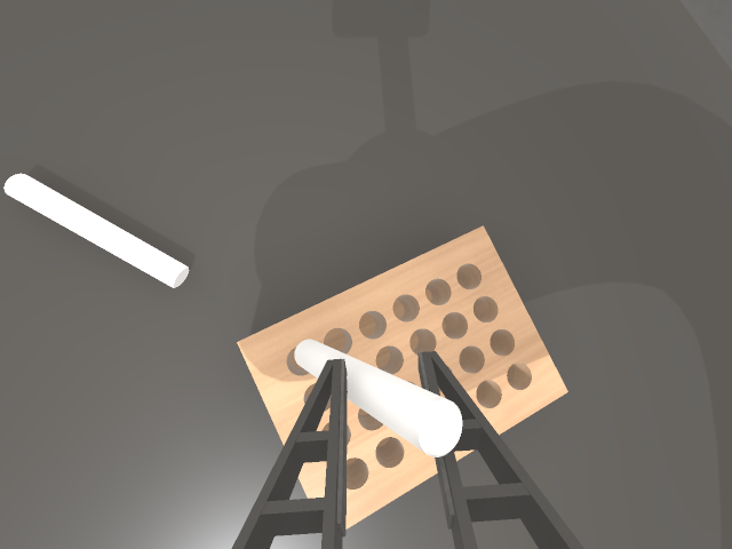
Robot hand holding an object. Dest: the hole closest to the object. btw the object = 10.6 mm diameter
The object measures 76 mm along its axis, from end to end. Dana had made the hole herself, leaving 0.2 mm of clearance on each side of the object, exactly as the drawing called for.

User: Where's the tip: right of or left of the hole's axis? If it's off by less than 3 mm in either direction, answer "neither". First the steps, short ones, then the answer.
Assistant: Tip at x=307, y=353, hole at x=301, y=360
Gap along the axis ≈ 1.8 mm
Pushed straight in, it lands at x=307, y=352
Its miss has a component of 6.1 px right
Scale that way ≈ 2.7 px/mm
Offset = 6.1 / 2.7 = 2.3 mm
=> neither
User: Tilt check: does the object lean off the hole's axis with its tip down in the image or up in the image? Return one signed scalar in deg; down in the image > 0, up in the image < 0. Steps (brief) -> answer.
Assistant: Tip at x=307, y=353
50 mm back along its center line: x=374, y=390
If it were straight, that would be at x=306, y=368
The difference has a component of 25.7 px down in the image
At about 4.25 px/mm, that's 25.7 / 4.25 = 6.0 mm
Its rear end leans asin(6.0 / 50) = 7° that way, so its tip points up in the image
=> -7
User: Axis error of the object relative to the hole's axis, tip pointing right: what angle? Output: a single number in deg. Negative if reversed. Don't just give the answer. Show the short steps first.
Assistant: Tip at x=307, y=353
50 mm back along its center line: x=374, y=390
If it were straight, that would be at x=306, y=368
The difference has a component of 69.3 px right
At about 4.12 px/mm, that's 69.3 / 4.12 = 16.8 mm
Its rear end leans asin(16.8 / 50) = 20° that way, so its tip points left
=> -20
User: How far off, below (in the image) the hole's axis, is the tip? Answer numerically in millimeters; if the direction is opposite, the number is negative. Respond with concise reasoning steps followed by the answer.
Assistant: Tip at x=307, y=353, hole at x=301, y=360
Gap along the axis ≈ 1.8 mm
Pushed straight in, it lands at x=307, y=352
Its miss has a component of 7.7 px up in the image
Scale that way ≈ 2.73 px/mm
Offset = 7.7 / 2.73 = 2.8 mm
=> -2.8
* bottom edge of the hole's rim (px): x=301, y=375
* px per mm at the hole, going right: 2.7
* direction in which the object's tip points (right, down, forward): [-0.48, 0.00, 0.88]
